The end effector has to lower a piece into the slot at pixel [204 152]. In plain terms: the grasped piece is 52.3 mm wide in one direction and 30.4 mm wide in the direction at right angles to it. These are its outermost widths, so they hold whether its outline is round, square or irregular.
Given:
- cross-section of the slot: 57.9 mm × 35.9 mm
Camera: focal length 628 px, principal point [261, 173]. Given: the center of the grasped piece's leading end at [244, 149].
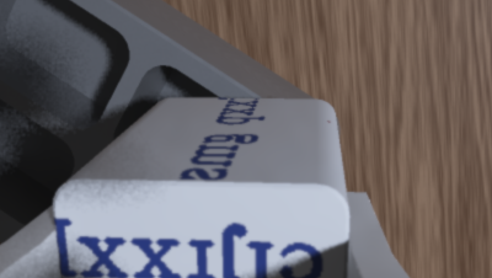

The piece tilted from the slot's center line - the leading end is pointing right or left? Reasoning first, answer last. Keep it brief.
Leading end at [244, 149]
50 mm back along its center line: [219, 214]
If it were straight, that would be at [192, 200]
The difference has a component of 26.1 px right
At about 4.52 px/mm, that's 26.1 / 4.52 = 5.8 mm
Its rear end leans asin(5.8 / 50) = 7° that way, so its leading end points left
Final answer: Left
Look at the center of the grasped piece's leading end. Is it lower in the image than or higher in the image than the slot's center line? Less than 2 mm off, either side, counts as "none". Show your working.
Leading end at [244, 149], slot at [204, 152]
Gap along the axis ≈ 15.3 mm
Pushed straight in, it lands at [255, 138]
Its miss has a component of 15.3 px up in the image
Scale that way ≈ 3.1 px/mm
Offset = 15.3 / 3.1 = 4.9 mm
Final answer: Higher
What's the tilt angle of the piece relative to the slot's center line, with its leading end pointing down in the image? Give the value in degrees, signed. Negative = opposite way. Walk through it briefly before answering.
Leading end at [244, 149]
50 mm back along its center line: [219, 214]
If it were straight, that would be at [192, 200]
The difference has a component of 12.2 px down in the image
At about 4.46 px/mm, that's 12.2 / 4.46 = 2.7 mm
Its rear end leans asin(2.7 / 50) = 3° that way, so its leading end points up in the image
Final answer: -3
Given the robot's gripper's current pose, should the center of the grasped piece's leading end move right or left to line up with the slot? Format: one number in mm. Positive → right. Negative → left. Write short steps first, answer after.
Leading end at [244, 149], slot at [204, 152]
Gap along the axis ≈ 15.3 mm
Pushed straight in, it lands at [255, 138]
Its miss has a component of 50.8 px right
Scale that way ≈ 3.08 px/mm
Offset = 50.8 / 3.08 = 16.5 mm
Final answer: -16.5
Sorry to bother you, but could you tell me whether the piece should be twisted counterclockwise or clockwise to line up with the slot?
Clockwise
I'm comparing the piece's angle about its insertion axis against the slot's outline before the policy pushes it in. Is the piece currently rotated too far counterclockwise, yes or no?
Yes.
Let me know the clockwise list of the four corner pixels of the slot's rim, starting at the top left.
[154, 54], [310, 156], [252, 244], [104, 148]
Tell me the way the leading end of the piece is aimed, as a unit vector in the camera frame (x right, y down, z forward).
[0.08, -0.31, 0.95]
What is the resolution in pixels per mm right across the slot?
3.0
